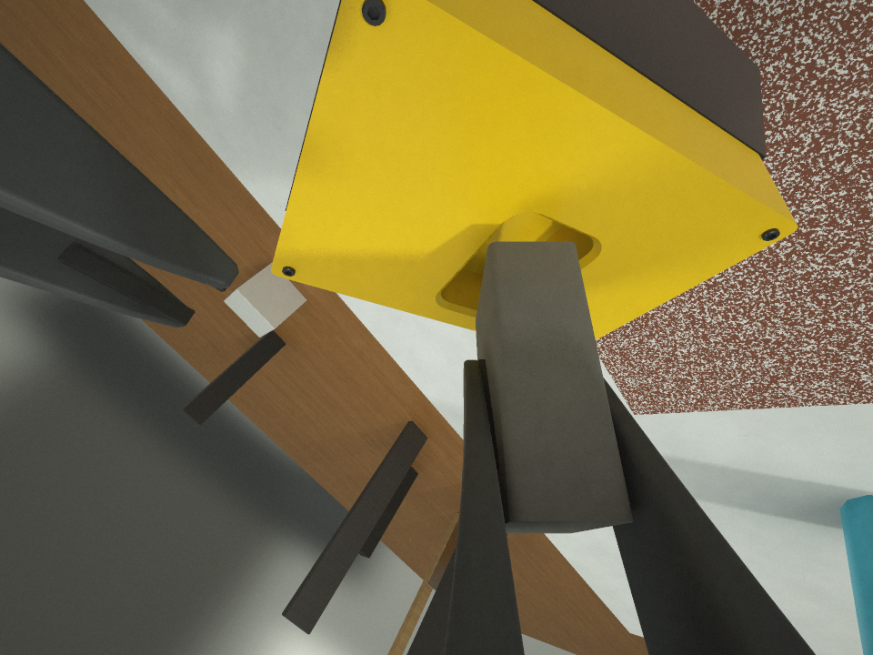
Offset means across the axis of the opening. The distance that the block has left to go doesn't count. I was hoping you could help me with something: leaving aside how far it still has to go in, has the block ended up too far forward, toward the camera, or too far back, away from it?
forward

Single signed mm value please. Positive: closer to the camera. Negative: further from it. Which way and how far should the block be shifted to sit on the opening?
-8

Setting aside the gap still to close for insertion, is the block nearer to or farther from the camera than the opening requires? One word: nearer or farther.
nearer

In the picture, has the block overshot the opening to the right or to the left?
It has overshot to the right.

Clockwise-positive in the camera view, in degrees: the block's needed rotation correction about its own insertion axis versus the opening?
27.0°

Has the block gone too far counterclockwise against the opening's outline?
Yes
